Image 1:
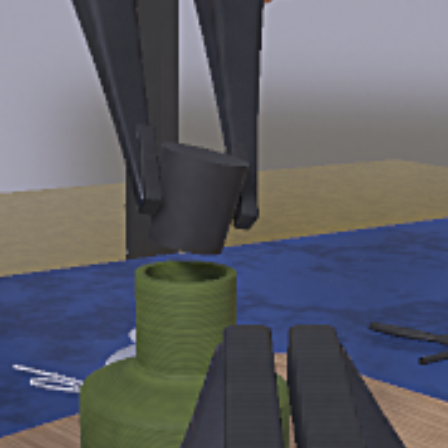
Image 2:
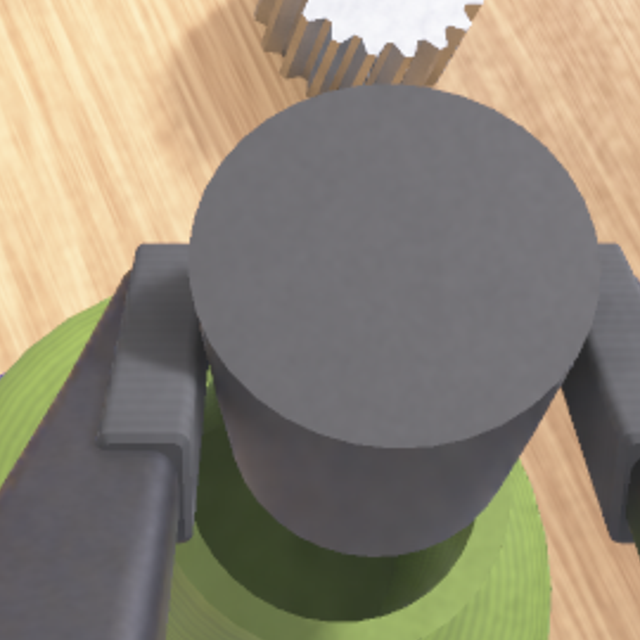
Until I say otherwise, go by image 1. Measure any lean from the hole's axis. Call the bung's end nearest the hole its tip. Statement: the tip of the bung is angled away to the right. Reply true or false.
false

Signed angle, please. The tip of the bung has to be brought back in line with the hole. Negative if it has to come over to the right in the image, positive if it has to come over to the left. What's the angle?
-12.5°

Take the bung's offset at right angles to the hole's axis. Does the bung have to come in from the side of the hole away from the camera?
No
